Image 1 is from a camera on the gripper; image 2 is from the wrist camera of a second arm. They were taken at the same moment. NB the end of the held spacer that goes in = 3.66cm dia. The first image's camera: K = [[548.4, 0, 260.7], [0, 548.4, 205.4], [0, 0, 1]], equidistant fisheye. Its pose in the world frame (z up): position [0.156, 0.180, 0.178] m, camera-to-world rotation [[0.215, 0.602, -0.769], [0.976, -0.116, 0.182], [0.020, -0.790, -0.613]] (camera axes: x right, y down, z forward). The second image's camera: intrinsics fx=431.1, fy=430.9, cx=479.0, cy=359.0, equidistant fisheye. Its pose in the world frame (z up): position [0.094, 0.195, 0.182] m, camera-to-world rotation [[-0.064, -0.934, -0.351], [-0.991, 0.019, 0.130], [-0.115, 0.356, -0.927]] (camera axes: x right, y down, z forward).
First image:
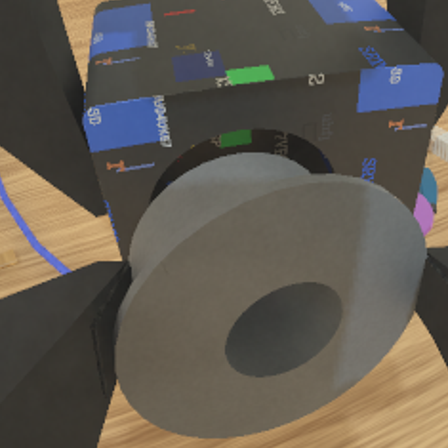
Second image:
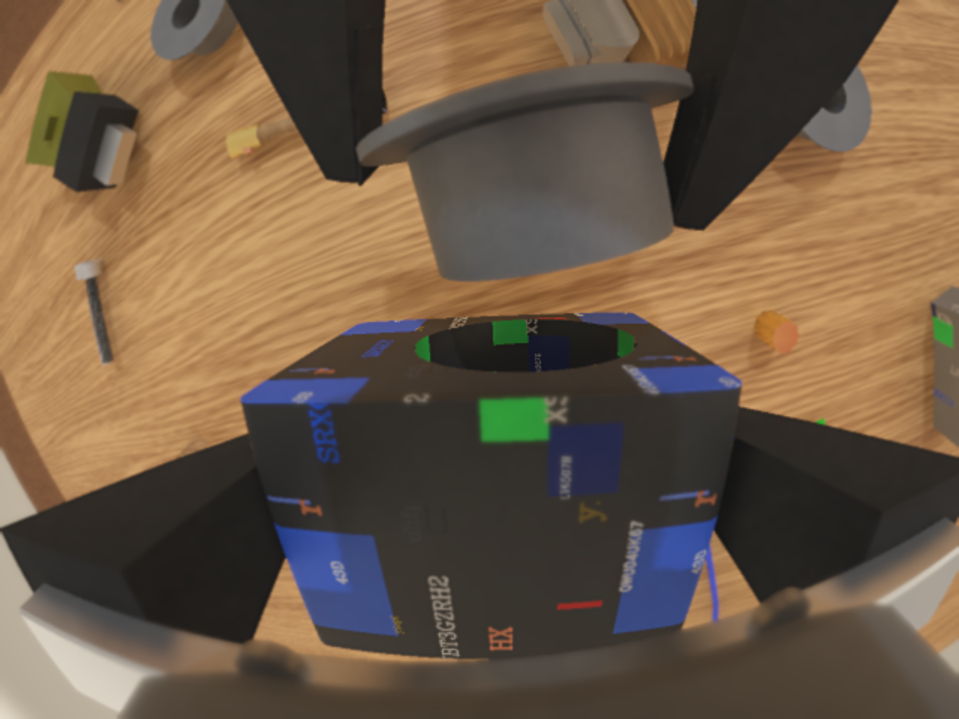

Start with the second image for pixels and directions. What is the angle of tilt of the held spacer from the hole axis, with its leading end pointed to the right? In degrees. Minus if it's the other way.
+10

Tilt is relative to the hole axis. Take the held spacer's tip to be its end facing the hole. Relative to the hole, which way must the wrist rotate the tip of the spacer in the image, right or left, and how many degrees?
Left, 10 degrees

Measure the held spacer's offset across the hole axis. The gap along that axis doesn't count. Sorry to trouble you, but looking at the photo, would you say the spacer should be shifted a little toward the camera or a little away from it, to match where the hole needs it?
away

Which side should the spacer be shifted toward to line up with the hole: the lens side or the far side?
the far side

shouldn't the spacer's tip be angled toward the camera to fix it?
yes

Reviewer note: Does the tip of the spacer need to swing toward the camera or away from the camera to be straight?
The tip needs to swing 9° toward the camera.

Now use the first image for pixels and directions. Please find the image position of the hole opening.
(245, 208)

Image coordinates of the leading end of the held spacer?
(234, 249)

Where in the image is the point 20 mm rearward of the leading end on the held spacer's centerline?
(283, 328)

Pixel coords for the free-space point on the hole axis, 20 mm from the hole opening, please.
(266, 285)

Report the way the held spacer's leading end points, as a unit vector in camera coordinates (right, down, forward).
[-0.39, -0.52, 0.76]

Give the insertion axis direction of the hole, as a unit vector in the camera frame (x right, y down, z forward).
[-0.21, -0.67, 0.71]

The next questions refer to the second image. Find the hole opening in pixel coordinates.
(525, 339)

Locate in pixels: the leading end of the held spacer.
(555, 243)

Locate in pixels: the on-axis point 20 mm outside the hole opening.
(521, 224)

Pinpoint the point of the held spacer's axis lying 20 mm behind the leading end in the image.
(524, 116)

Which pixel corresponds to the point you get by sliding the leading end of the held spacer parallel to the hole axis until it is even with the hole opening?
(557, 348)

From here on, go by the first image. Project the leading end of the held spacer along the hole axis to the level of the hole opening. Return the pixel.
(218, 186)
